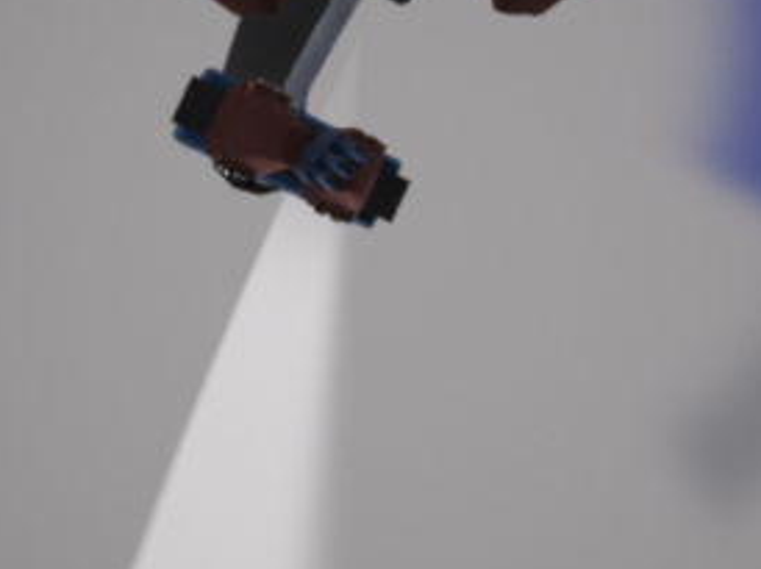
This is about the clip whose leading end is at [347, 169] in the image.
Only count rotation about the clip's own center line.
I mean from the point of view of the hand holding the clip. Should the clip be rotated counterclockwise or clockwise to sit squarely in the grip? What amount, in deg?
19 degrees clockwise

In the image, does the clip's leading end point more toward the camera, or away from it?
Toward

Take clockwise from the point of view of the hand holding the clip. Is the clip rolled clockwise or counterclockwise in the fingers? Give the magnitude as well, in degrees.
19 degrees counterclockwise
